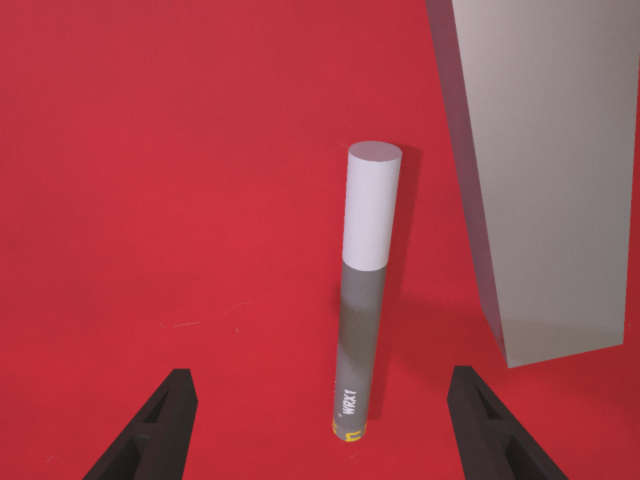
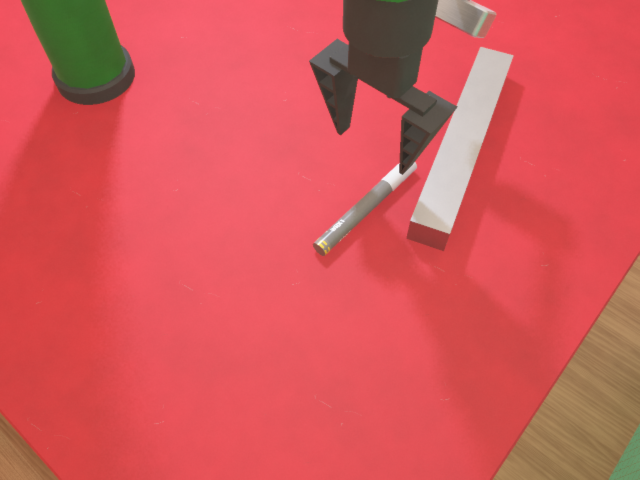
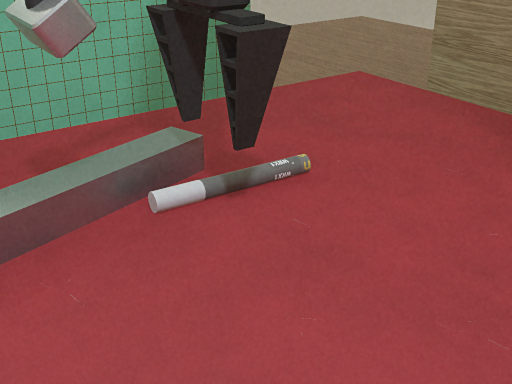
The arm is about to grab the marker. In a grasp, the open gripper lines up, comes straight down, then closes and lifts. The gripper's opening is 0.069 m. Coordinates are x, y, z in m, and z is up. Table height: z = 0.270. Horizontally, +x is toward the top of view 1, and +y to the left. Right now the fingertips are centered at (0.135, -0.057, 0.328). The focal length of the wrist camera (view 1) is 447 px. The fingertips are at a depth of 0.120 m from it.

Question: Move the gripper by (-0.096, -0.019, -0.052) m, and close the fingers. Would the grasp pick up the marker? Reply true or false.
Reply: true

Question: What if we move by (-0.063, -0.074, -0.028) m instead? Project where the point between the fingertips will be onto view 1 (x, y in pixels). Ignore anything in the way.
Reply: (505, 428)

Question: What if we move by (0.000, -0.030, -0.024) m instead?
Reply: (418, 321)

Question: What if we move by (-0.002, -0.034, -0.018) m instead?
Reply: (431, 338)

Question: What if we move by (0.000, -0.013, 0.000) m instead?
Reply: (371, 384)

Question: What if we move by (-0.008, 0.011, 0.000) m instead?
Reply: (283, 403)

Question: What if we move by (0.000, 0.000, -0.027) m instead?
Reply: (321, 314)

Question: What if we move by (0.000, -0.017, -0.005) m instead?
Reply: (383, 370)

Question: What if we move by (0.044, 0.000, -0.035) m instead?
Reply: (321, 178)
